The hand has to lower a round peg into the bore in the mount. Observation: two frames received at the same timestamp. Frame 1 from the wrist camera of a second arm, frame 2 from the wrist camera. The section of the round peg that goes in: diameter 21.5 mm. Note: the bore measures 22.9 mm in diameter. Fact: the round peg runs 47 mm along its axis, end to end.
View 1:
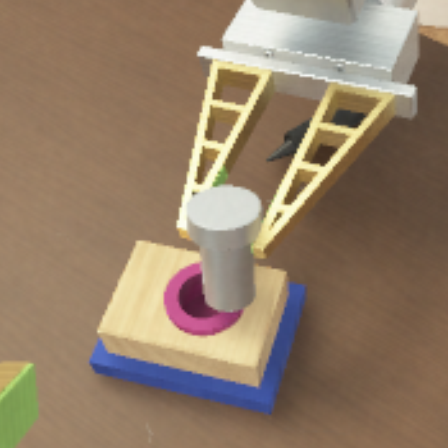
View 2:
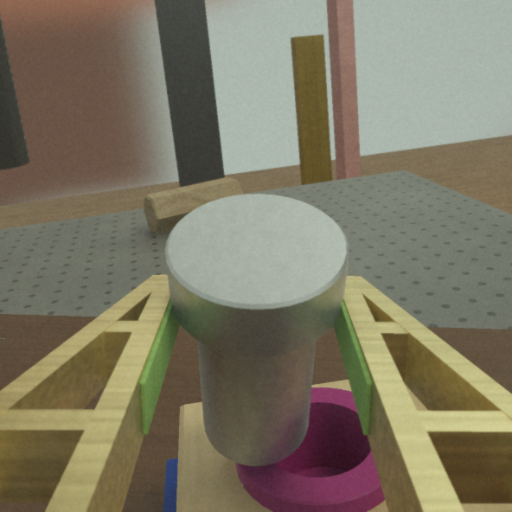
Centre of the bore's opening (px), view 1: (204,295)
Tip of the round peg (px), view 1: (230,298)
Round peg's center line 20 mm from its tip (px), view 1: (227,261)
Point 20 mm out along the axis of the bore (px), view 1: (198,270)
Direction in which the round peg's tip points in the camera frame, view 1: [-0.02, 0.78, 0.62]
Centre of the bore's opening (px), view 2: (317,436)
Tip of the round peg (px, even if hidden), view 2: (256,422)
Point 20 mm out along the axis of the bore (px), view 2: (311,351)
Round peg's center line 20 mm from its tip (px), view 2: (256,356)
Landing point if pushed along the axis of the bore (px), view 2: (258,441)
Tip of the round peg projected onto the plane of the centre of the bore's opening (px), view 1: (231,303)

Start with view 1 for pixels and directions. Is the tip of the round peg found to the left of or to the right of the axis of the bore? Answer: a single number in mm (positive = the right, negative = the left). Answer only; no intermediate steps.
10.3

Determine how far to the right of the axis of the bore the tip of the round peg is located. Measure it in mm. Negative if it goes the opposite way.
10.3

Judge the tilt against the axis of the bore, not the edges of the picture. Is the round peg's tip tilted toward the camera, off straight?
Yes.

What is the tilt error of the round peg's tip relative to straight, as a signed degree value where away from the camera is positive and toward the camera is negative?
-17.8°

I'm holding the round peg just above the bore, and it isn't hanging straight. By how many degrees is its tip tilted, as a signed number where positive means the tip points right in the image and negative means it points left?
-5.8°

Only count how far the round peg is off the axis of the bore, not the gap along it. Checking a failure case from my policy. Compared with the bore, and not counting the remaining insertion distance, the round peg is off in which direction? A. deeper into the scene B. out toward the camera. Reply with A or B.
B

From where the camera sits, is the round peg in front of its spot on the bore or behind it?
in front
